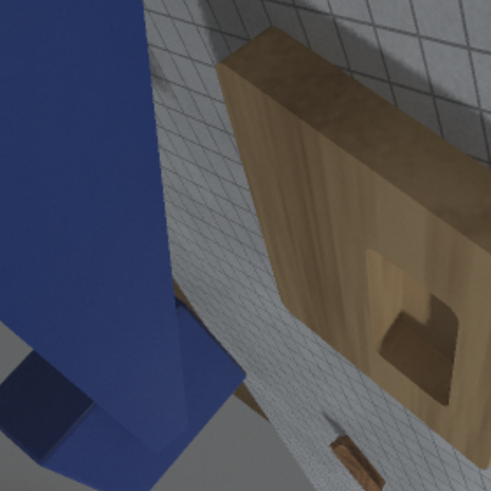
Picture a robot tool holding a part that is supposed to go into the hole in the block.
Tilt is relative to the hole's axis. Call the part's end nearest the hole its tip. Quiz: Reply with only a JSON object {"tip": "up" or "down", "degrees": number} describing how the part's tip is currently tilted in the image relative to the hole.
{"tip": "up", "degrees": 7}
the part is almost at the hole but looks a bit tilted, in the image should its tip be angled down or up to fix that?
its tip should be angled down.
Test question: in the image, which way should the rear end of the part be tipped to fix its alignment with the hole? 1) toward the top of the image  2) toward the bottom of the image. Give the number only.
1
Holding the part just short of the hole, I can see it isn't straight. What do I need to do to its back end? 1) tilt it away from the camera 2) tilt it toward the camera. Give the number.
2
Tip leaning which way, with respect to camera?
Toward the camera.
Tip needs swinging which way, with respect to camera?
Away from the camera.
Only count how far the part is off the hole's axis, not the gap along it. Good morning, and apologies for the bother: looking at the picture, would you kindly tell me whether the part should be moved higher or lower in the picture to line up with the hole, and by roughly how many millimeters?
Lower, by 29.7 mm
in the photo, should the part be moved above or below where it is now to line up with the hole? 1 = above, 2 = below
2
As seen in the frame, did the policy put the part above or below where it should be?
Above
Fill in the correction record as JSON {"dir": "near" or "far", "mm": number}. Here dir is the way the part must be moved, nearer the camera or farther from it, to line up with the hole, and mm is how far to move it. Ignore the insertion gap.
{"dir": "near", "mm": 23.5}
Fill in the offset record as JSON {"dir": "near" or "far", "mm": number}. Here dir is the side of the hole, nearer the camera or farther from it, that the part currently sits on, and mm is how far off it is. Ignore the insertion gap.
{"dir": "far", "mm": 23.5}
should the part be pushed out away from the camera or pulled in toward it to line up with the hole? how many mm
pulled in toward the camera, 23.5 mm
